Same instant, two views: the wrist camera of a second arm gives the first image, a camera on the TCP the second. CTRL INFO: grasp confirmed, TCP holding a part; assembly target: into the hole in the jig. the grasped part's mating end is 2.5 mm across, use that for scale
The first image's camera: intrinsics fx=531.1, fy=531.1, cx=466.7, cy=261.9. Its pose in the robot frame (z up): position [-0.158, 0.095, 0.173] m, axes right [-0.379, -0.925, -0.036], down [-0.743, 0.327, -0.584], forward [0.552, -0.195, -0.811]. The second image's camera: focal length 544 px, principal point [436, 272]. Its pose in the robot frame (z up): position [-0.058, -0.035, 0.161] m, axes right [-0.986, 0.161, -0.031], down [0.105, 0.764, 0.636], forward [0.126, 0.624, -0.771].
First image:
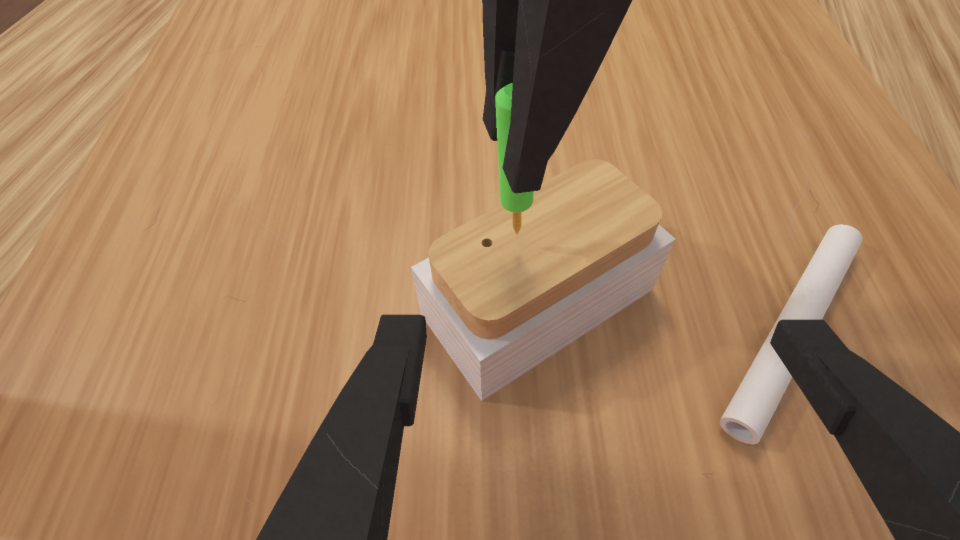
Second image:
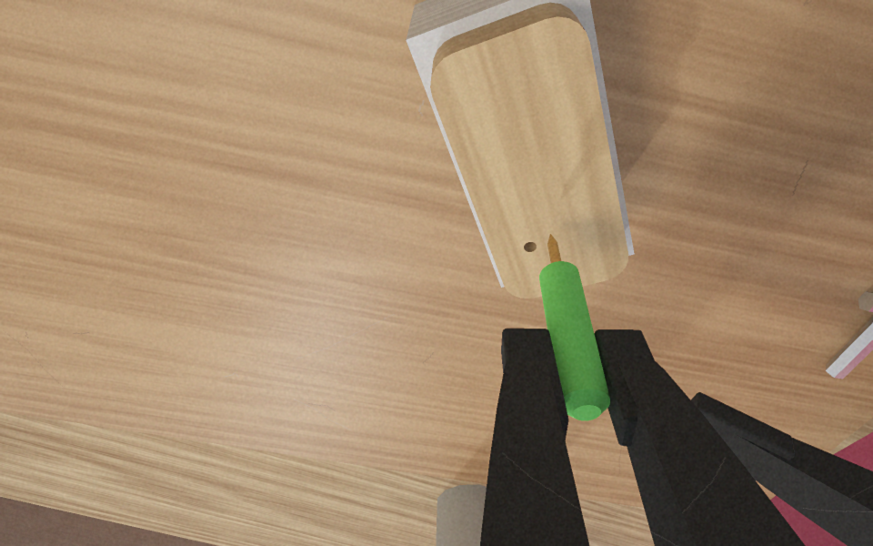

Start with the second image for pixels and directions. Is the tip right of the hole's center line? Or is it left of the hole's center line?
Right
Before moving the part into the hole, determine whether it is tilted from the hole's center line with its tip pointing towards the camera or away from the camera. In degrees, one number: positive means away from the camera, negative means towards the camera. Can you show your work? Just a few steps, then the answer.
Tip at [550, 234]
50 mm back along its center line: [585, 405]
If it were straight, that would be at [587, 396]
The difference has a component of 8.2 px away from the camera
At about 3.4 px/mm, that's 8.2 / 3.4 = 2.4 mm
Its rear end leans asin(2.4 / 50) = 3° that way, so its tip points towards the camera
Final answer: -3
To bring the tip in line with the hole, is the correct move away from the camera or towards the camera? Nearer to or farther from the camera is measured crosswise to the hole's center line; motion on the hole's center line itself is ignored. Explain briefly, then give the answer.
The second image: tip at [550, 234], hole at [530, 247]
The first image: tip at [517, 234], hole at [486, 242]
Let g be the gap along the axis, d the offset away from the second image's camera, and s the offset to the right in the second image
s ≈ 5.7 mm
In the second image it looks -2.2 mm out along the axis: 0.61 g + 0.79 d - 0.03 s = -2.2
In the first image it looks 2.5 mm out along the axis: 0.61 g - 0.39 d - 0.69 s = 2.5
Solving: g = 6.0 mm, d = -7.2 mm
Final answer: Away
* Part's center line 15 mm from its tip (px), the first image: [516, 200]
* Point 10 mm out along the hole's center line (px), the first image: [486, 222]
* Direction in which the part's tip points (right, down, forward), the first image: [0.08, 0.57, 0.82]
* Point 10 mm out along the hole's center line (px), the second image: [534, 270]
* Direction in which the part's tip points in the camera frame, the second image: [0.03, -0.67, 0.74]
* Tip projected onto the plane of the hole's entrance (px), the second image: [547, 221]
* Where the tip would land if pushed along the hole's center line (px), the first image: [516, 246]
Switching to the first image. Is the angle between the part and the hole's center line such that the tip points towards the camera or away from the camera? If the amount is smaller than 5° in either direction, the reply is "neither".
neither
